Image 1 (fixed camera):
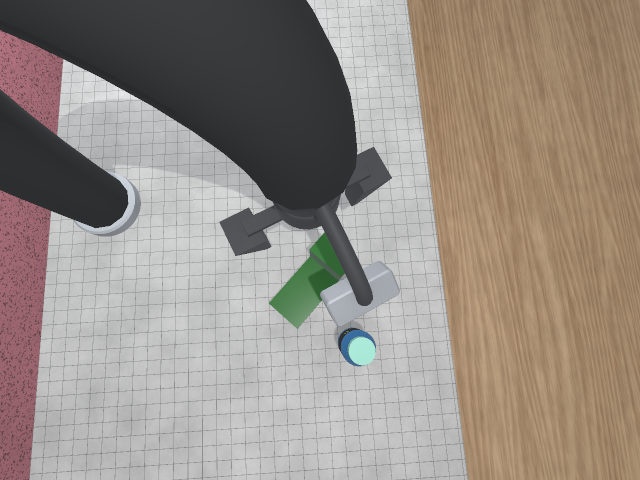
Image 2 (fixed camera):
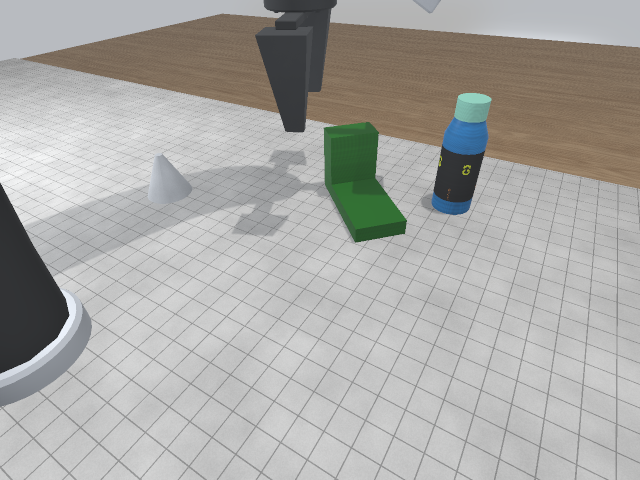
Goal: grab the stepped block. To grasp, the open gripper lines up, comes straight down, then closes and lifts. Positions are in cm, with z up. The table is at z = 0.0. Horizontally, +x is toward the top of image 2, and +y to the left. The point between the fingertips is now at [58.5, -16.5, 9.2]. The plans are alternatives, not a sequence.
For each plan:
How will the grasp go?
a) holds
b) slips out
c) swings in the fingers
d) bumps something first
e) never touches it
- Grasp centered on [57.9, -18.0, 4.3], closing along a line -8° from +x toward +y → b
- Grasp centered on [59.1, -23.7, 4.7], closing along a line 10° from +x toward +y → a
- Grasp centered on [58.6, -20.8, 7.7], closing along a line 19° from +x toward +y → e
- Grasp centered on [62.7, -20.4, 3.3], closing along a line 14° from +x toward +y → d
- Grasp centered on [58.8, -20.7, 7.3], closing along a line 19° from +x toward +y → e
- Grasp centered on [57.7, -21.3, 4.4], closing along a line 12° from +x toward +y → a
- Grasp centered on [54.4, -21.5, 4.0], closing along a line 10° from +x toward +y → d
